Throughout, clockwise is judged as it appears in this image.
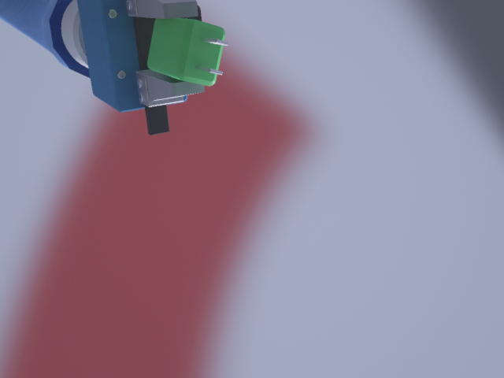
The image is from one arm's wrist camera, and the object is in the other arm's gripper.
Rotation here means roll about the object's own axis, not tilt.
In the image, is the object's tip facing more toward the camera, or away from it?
toward
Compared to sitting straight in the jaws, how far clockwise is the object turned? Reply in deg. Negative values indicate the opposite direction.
19
